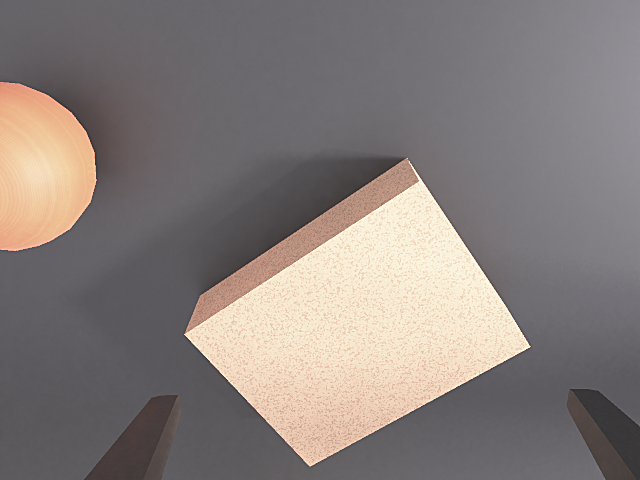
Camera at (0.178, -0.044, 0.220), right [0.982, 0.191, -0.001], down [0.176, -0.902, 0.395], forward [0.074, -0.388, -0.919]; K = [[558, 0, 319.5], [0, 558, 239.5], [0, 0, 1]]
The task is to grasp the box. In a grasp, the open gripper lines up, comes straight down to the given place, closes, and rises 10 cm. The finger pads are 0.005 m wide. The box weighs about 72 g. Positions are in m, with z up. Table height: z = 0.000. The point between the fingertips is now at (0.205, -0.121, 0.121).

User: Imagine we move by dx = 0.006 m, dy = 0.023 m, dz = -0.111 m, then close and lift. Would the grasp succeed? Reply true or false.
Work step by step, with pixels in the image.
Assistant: Open fingertips: (266, 168) and (486, 163)
Their height above the table: 0.010 m
Way in: clear.
The fingers overlap it by 0.021 m from their tips.
They meet a corner or a slope.
That's too steep for friction to hold.
Answer: false

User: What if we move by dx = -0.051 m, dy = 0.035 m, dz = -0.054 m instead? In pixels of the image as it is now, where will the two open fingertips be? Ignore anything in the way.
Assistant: (52, 146) and (359, 140)
